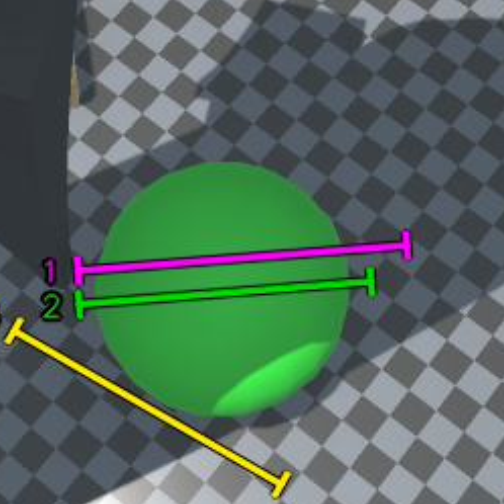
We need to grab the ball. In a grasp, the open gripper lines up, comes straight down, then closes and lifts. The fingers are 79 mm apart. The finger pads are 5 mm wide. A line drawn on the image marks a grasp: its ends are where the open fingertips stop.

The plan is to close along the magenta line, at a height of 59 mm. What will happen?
It slips out of the fingers as they lift.
